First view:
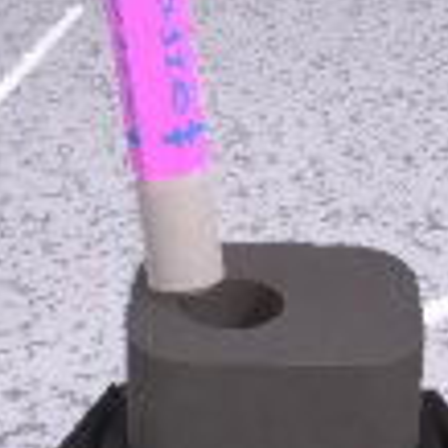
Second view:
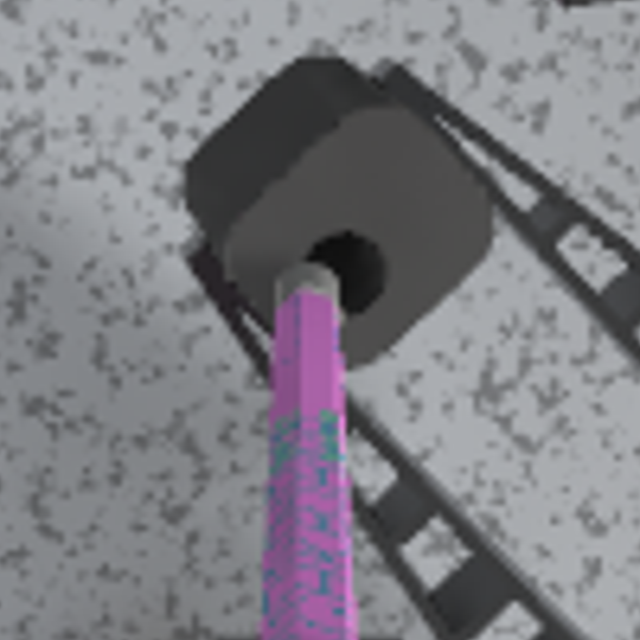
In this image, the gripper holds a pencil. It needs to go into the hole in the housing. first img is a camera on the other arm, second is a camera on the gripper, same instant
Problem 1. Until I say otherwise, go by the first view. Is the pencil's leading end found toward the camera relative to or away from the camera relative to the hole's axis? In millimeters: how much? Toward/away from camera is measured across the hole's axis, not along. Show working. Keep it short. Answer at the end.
The first view: leading end at (187, 287), hole at (231, 303)
The second view: leading end at (307, 291), hole at (343, 275)
Let g be the gap along the axis, d the offset away from the first view's camera, and s the offset to the right in the first view
s ≈ -4.2 mm
In the first view it looks 1.5 mm out along the axis: 0.88 g + 0.48 d + 0.01 s = 1.5
In the second view it looks -1.2 mm out along the axis: 0.33 g - 0.94 d - 0.11 s = -1.2
Solving: g = 0.7 mm, d = 2.0 mm
Final answer: away, 2.0 mm

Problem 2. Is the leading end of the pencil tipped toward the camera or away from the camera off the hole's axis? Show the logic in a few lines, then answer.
If it were straight, the pencil would be seen about 62° from end-on
It's seen about 70° from end-on
Its tail end leans 70 - 62 = 8° away from the camera, so its leading end points toward the camera
Final answer: toward

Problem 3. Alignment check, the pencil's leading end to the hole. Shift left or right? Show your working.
Leading end at (187, 287), hole at (231, 303)
Gap along the axis ≈ 0.7 mm
Pushed straight in, it lands at (188, 293)
Its miss has a component of 43.6 px left
Scale that way ≈ 10.39 px/mm
Offset = 43.6 / 10.39 = 4.2 mm
Final answer: right

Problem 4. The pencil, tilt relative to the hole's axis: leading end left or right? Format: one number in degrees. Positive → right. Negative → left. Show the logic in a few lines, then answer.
Leading end at (187, 287)
20 mm back along its center line: (157, 86)
If it were straight, that would be at (186, 93)
The difference has a component of 29.2 px left
At about 10.88 px/mm, that's 29.2 / 10.88 = 2.7 mm
Its tail end leans asin(2.7 / 20) = 8° that way, so its leading end points right
Final answer: +8
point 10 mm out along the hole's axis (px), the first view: (232, 208)
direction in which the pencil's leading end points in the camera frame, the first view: [0.12, 0.95, 0.28]
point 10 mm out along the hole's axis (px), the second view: (363, 298)
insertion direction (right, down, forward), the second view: [-0.20, -0.27, 0.94]
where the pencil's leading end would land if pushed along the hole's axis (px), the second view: (305, 290)
